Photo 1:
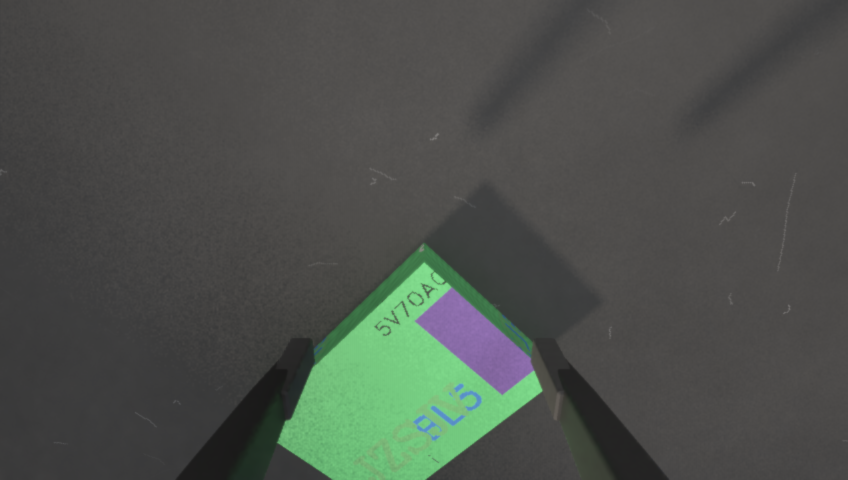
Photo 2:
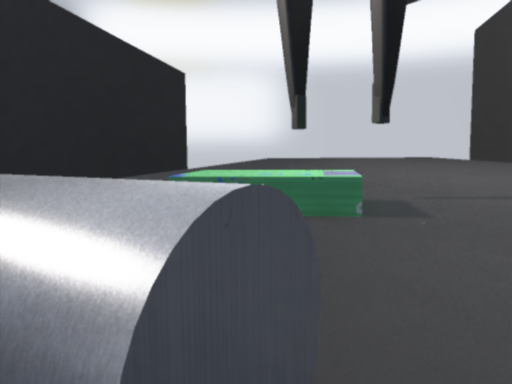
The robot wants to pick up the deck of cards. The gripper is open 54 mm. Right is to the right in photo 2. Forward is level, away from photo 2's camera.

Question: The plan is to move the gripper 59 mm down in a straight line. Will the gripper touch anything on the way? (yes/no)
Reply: yes
